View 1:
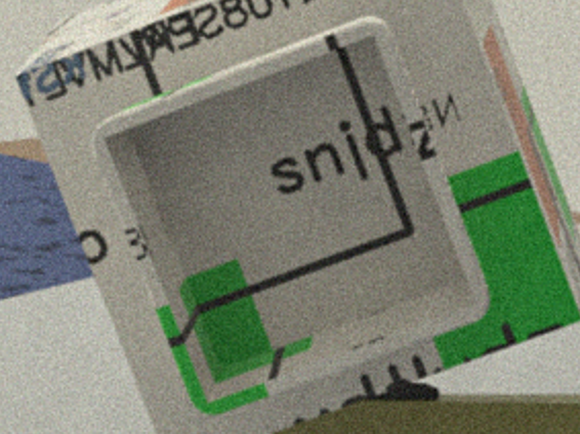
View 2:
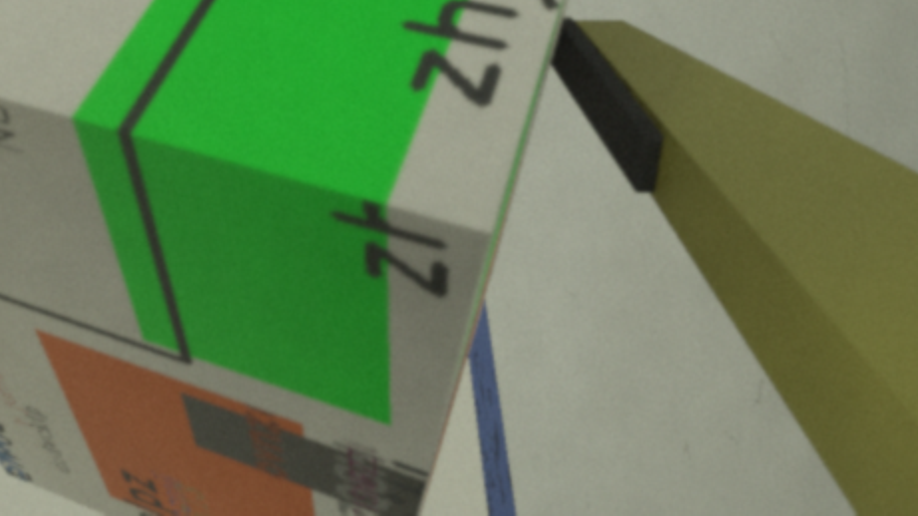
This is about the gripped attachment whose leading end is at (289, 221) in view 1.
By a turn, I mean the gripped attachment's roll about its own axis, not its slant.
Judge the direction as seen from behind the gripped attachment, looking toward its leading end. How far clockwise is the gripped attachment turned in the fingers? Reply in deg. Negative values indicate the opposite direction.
24

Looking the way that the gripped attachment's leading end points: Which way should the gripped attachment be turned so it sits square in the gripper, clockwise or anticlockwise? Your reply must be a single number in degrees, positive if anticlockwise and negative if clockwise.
24
